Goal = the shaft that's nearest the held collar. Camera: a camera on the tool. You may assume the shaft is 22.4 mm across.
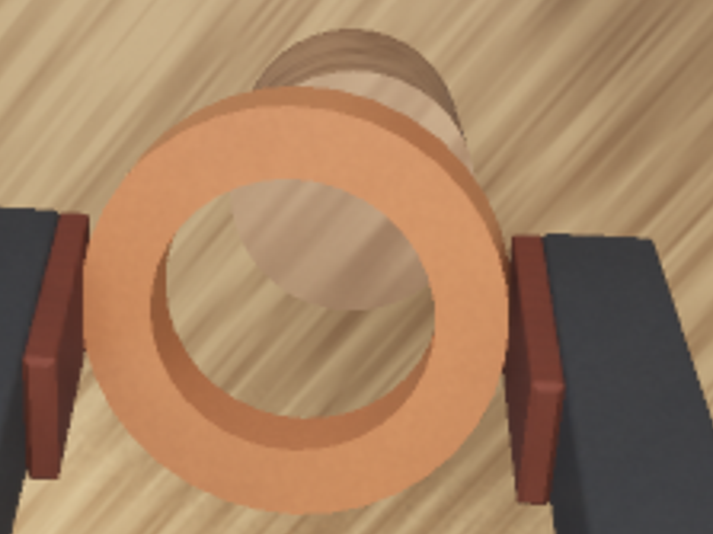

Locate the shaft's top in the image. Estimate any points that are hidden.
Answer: (352, 193)
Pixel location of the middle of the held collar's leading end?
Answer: (301, 290)
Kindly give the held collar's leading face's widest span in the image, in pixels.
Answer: 415
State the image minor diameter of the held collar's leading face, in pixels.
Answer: 389
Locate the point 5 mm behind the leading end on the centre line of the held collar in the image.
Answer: (294, 309)
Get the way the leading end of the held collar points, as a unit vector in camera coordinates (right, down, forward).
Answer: [0.14, -0.38, 0.91]
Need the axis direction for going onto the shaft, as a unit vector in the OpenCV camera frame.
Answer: [0.04, -0.34, 0.94]
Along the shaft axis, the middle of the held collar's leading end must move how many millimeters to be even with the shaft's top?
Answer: Can't tell exactly when looking along the axis: roughly 9 to 29 mm. A side view would settle it.
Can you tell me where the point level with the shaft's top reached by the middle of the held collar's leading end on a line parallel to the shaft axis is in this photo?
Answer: (304, 237)
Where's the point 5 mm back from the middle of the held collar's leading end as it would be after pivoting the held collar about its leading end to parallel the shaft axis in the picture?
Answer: (301, 307)
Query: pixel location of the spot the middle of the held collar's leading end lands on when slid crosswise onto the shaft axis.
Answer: (355, 242)
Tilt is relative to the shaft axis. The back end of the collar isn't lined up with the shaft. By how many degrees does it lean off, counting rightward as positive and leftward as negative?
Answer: -6.1°
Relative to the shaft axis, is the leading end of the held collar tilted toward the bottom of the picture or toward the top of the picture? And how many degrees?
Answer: 3.0 degrees up
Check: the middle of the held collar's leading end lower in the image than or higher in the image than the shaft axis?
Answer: lower
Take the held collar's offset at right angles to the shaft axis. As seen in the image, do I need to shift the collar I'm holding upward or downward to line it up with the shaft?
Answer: upward
